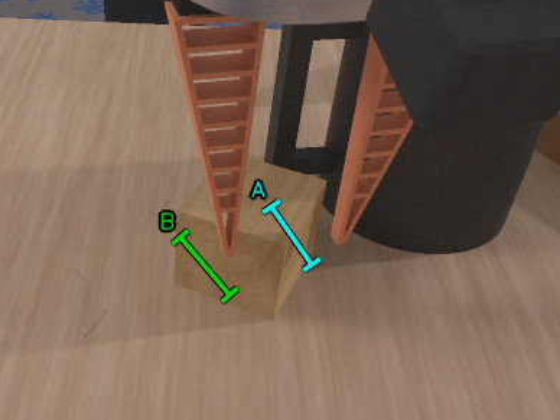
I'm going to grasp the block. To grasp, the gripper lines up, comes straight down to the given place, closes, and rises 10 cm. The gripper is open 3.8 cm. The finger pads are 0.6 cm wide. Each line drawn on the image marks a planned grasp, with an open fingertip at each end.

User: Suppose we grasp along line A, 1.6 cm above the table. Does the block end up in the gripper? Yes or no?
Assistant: No
